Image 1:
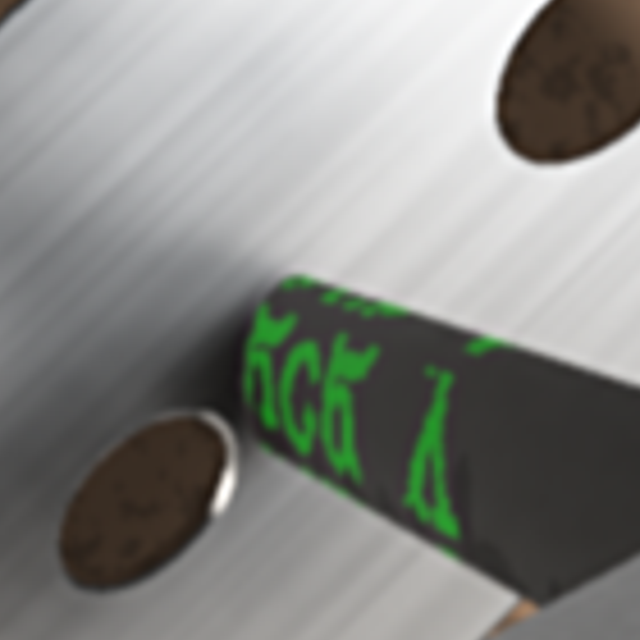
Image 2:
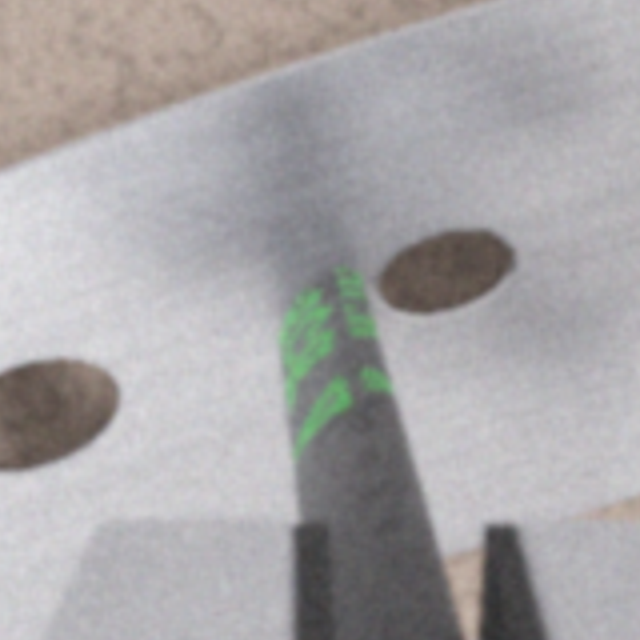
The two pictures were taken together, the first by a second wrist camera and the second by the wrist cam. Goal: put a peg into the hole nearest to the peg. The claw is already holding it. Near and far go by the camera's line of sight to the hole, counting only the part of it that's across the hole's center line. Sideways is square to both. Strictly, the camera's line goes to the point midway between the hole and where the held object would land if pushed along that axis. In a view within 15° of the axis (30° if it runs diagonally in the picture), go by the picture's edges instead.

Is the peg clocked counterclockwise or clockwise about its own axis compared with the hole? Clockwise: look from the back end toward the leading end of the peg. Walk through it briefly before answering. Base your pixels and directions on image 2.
Across its leading end, its midline runs from [292, 303] to [348, 334]
Matched to the hole, that would run from [310, 289] to [331, 347]
So it's rolled about 40° counterclockwise
Answer: Counterclockwise

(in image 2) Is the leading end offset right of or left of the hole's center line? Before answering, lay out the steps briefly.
Leading end at [320, 318], hole at [445, 273]
Gap along the axis ≈ 0.7 mm
Pushed straight in, it lands at [320, 316]
Its miss has a component of 132.6 px left
Scale that way ≈ 11.83 px/mm
Offset = 132.6 / 11.83 = 11.2 mm
Answer: Left

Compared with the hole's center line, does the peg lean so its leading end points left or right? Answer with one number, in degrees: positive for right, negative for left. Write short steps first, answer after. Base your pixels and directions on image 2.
Leading end at [320, 318]
50 mm back along its center line: [373, 585]
If it were straight, that would be at [373, 585]
The difference has a component of 0.0 px right
At about 17.57 px/mm, that's 0.0 / 17.57 = 0.0 mm
Its back end leans asin(0.0 / 50) = 0° that way
Answer: 0

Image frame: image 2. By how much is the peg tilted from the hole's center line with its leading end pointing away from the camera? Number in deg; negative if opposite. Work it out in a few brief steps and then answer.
If it were straight, the peg would be seen about 18° from end-on
It's seen about 18° from end-on
Its back end leans 18 - 18 = 0°
Answer: 0
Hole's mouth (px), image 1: [145, 501]
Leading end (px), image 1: [288, 364]
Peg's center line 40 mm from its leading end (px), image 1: [598, 503]
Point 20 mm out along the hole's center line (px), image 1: [252, 583]
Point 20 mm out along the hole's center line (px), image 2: [481, 349]
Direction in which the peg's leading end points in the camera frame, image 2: [-0.04, -0.52, 0.85]
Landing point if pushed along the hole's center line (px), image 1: [285, 362]

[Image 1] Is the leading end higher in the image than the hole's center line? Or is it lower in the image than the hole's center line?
Higher

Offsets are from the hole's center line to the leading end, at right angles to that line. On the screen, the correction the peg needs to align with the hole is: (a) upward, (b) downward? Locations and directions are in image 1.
(b) downward
